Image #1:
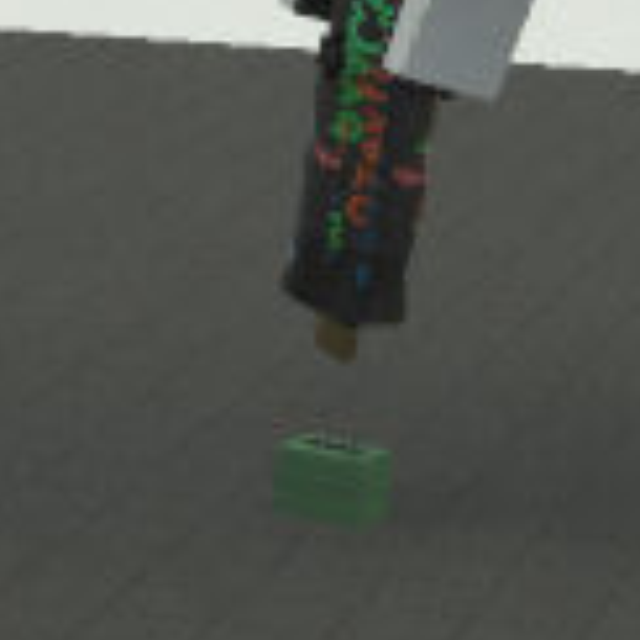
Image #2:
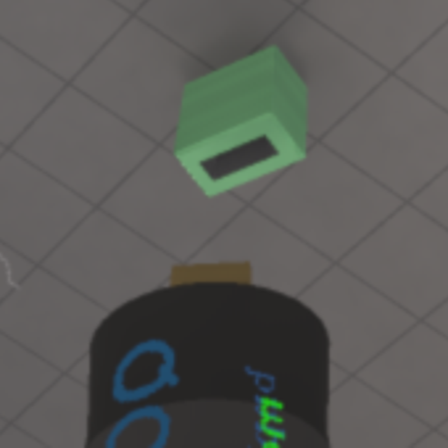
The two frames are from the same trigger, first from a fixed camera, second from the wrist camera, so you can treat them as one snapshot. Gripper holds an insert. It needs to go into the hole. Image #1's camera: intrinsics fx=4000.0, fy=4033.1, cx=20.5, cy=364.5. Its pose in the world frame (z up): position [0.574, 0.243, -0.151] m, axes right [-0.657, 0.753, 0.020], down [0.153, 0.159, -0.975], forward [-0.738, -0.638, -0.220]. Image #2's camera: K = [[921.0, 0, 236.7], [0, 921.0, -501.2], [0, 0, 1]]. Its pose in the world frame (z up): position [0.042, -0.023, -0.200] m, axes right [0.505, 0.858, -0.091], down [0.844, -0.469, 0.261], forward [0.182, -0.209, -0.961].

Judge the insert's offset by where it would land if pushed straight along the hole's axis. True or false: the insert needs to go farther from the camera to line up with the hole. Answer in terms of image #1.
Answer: False
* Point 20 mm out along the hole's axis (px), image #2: (221, 348)
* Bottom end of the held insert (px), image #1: (333, 352)
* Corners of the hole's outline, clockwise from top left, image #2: (198, 162), (265, 134), (280, 154), (213, 181)
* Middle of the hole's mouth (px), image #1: (334, 446)
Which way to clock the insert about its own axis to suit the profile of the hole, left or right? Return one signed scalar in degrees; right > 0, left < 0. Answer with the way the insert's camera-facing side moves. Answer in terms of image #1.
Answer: 29
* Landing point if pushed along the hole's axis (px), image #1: (330, 443)
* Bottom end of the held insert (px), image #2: (211, 271)
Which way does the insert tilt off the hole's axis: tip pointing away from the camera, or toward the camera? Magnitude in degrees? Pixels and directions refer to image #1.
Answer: 3 deg away
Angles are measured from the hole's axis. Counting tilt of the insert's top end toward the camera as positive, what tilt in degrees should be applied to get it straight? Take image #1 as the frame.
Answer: -3°
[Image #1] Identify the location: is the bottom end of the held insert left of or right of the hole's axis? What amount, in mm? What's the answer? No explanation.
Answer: 0.5 mm left
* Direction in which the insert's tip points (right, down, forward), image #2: [0.00, -0.17, 0.99]
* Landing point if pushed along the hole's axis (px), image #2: (224, 156)
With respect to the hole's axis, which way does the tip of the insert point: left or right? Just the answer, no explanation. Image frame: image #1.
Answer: Left
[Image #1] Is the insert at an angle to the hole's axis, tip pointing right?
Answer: No
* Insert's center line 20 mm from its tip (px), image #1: (357, 215)
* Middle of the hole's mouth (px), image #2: (238, 158)
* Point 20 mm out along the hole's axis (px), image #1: (339, 307)
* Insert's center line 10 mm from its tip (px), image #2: (208, 374)
